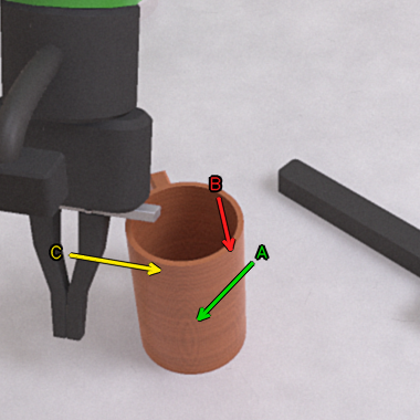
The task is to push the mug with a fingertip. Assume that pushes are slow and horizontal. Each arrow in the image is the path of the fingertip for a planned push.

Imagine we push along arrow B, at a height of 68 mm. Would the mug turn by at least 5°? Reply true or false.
true

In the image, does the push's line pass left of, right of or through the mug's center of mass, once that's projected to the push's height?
Right of it
